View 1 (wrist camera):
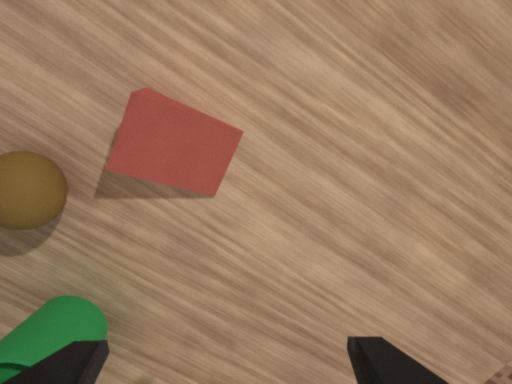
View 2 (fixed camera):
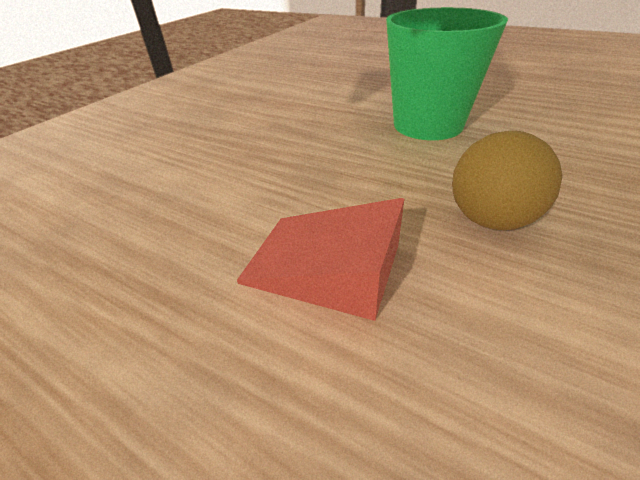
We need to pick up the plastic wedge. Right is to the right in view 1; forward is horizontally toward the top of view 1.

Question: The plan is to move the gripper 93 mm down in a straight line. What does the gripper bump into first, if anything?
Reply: Nothing
